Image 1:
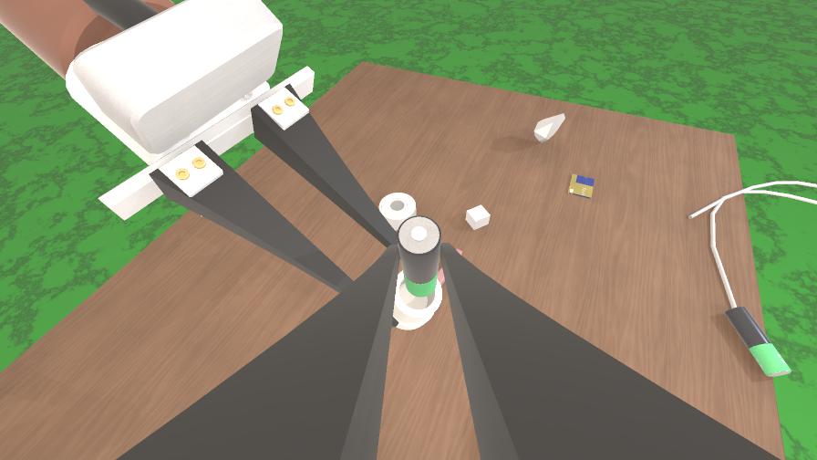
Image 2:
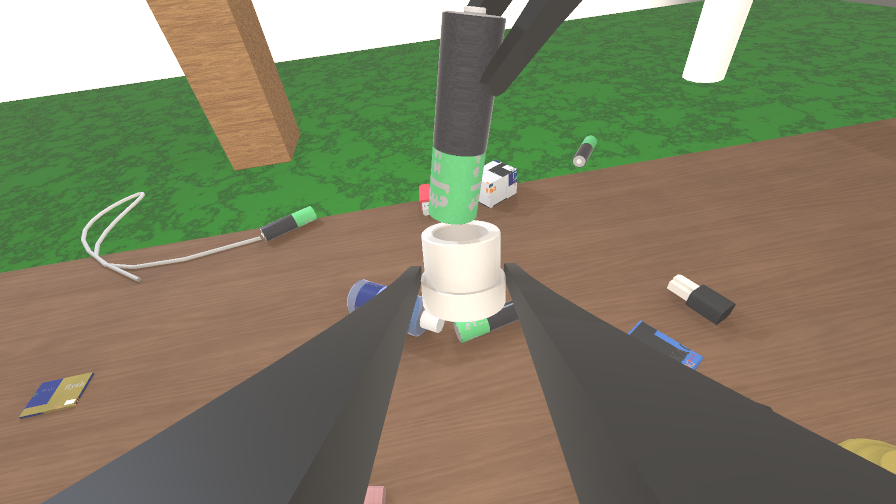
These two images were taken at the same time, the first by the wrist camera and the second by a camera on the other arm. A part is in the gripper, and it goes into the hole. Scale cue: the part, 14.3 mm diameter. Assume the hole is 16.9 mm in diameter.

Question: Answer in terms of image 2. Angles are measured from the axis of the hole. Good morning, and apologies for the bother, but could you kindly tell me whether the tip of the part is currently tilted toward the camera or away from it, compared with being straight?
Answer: Away
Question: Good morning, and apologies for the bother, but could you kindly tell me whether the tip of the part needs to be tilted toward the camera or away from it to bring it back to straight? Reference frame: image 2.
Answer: Toward
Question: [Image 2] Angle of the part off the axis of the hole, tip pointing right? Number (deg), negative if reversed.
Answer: -9
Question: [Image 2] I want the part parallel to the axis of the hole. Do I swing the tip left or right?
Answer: Right
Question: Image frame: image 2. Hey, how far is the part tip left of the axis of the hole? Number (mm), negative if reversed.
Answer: +2.2
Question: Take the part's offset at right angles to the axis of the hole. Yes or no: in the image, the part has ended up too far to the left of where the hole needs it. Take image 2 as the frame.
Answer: Yes
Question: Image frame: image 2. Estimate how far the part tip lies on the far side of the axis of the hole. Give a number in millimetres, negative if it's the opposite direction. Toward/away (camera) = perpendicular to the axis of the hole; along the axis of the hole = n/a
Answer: -1.5
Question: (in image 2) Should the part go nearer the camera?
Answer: No
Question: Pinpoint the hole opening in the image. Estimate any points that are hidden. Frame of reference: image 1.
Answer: (417, 291)
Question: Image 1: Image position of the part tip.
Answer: (420, 281)
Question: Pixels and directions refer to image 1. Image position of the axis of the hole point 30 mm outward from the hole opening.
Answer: (436, 270)
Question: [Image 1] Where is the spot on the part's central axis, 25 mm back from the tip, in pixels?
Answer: (420, 262)
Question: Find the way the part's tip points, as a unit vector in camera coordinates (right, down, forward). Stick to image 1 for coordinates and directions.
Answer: [0.05, 0.44, 0.90]
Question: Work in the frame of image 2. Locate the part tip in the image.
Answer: (452, 213)
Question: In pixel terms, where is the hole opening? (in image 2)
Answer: (460, 231)
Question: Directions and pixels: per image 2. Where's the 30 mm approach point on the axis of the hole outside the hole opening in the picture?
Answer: (455, 127)
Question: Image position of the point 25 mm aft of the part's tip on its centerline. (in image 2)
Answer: (461, 127)
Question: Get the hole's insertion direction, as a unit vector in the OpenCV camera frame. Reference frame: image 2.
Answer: [0.06, 0.93, 0.37]
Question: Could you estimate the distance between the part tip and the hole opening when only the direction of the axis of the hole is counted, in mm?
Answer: 6.2
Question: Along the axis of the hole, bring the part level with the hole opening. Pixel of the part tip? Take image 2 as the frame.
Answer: (453, 233)
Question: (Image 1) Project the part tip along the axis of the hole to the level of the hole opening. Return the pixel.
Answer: (417, 285)
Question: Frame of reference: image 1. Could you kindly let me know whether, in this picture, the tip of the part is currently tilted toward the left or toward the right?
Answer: The tip is tilted toward the right.
